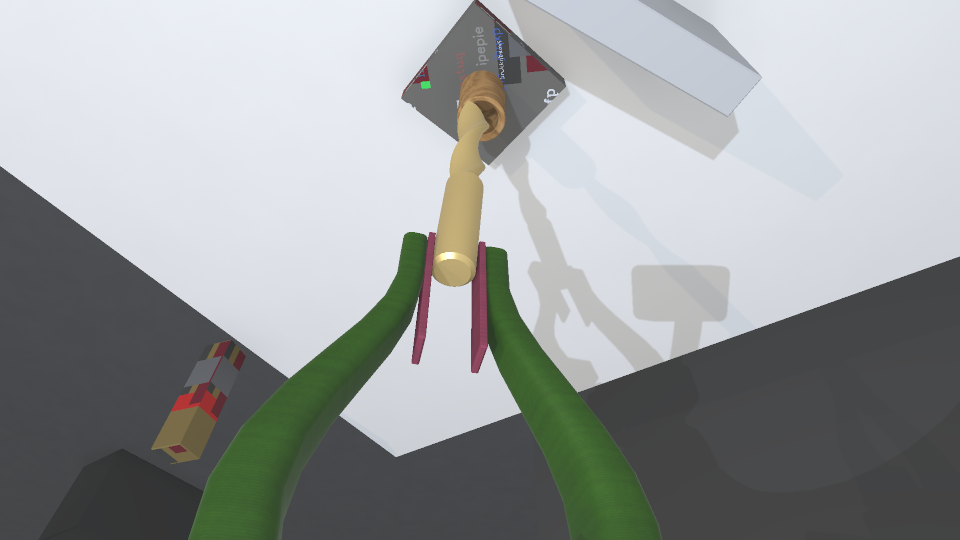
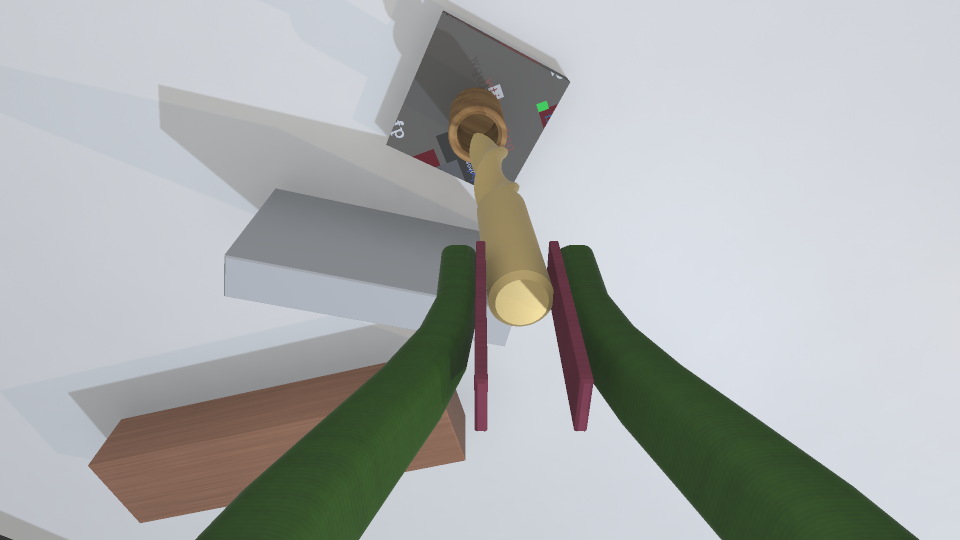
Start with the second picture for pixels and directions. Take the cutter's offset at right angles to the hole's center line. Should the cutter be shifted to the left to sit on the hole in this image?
Yes

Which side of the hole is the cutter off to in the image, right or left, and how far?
Right, 3 mm

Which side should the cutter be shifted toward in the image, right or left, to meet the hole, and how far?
Left, 3 mm

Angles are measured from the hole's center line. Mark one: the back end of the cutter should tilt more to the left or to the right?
left

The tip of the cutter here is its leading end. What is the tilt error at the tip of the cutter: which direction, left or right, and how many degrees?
Left, 2°

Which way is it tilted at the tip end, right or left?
left

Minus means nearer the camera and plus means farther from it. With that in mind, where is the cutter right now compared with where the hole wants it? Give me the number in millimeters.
+3 mm

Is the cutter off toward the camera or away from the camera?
away from the camera
